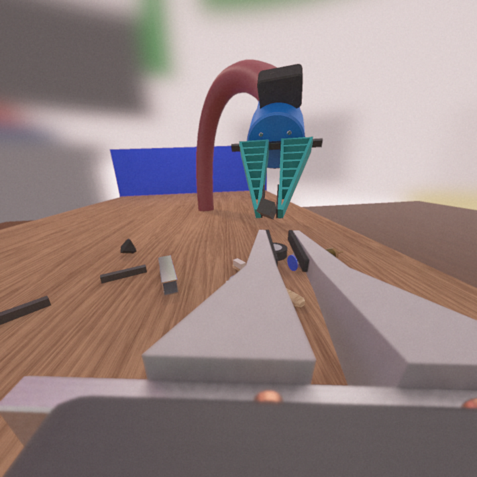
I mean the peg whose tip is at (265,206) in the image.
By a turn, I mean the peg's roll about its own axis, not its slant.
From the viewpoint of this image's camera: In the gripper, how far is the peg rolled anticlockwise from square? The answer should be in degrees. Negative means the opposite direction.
-19

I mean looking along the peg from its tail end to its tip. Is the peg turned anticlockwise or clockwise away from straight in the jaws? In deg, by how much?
19 degrees anticlockwise
